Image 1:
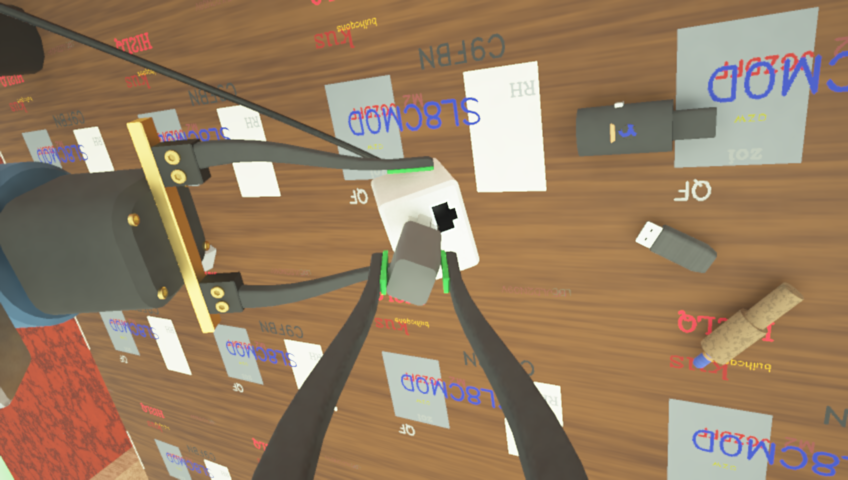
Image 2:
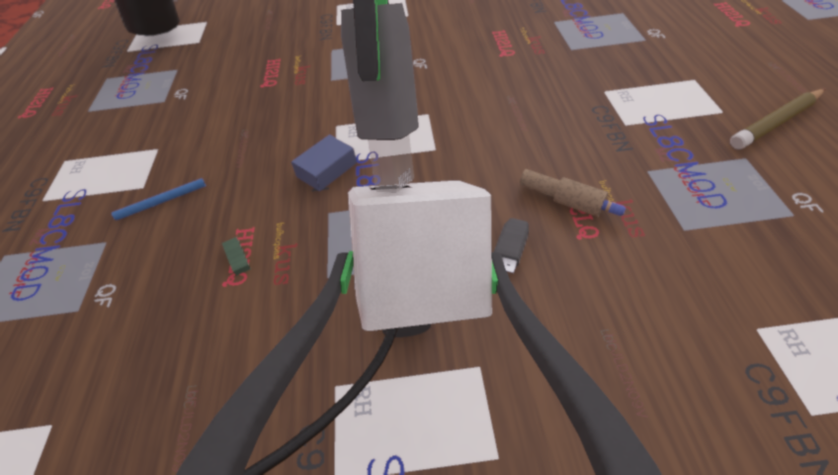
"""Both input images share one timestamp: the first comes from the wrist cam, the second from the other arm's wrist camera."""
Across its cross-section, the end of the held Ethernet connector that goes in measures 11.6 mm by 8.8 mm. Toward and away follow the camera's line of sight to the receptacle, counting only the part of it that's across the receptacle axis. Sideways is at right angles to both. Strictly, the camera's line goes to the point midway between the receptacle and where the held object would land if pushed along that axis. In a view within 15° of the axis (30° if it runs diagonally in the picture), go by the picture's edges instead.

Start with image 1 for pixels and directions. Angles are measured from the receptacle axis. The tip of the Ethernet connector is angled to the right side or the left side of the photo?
It is angled to the right side.
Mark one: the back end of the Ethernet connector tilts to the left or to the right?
left
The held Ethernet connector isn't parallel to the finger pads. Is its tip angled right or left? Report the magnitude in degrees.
Right, 4.6°
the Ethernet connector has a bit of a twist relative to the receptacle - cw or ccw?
ccw
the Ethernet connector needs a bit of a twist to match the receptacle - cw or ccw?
cw
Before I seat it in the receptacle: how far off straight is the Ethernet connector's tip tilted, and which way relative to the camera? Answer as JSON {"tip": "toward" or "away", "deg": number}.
{"tip": "away", "deg": 8.3}
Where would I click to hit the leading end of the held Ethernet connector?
x=420, y=228
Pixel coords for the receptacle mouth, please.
x=443, y=217
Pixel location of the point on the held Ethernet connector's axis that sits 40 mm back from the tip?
x=413, y=273
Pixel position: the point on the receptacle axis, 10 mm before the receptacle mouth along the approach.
x=449, y=227
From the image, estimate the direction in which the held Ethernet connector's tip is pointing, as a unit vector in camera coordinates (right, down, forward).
[0.05, -0.36, 0.93]
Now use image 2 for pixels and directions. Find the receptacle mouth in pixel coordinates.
x=390, y=187
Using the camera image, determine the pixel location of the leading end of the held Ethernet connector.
x=395, y=185
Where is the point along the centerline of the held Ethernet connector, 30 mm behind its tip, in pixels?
x=381, y=76
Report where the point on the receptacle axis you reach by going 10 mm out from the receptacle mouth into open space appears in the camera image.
x=388, y=154
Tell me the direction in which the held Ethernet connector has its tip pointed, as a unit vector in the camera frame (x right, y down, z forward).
[0.10, 0.89, 0.44]
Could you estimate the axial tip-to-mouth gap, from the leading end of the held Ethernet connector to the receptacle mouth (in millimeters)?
1.7 mm
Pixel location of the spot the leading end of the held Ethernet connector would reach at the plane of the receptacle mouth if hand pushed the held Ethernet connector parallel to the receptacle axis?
x=395, y=191
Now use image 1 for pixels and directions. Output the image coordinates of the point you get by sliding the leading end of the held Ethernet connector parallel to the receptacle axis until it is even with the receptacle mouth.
x=420, y=226
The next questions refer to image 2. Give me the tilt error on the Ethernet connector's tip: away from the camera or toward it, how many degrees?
Away from the camera, 13.1°
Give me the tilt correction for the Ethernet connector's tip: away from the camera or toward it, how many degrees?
Toward the camera, 13.1°
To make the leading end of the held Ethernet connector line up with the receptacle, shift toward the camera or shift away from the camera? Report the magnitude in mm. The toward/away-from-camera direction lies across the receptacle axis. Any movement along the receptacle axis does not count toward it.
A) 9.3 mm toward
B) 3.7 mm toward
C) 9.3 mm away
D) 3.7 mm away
C
